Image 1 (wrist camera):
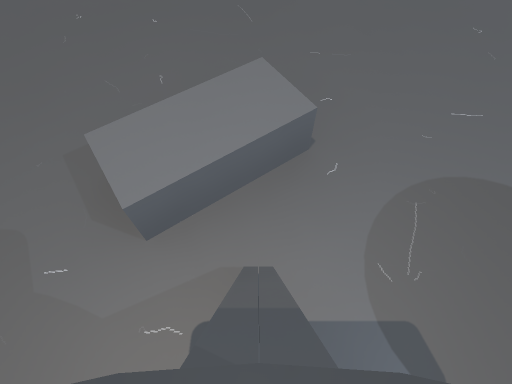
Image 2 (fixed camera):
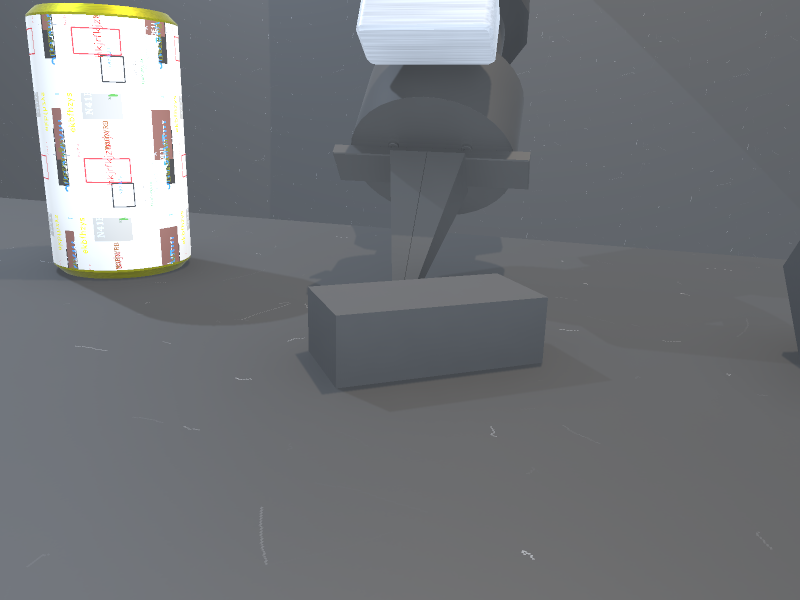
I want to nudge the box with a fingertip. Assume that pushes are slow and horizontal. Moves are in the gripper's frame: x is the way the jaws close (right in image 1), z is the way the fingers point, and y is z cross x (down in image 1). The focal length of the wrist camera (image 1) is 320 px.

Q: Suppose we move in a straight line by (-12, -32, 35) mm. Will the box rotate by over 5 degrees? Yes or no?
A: Yes

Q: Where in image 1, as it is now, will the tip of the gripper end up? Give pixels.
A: (227, 152)

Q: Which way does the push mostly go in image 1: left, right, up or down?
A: up

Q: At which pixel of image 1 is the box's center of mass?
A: (208, 142)
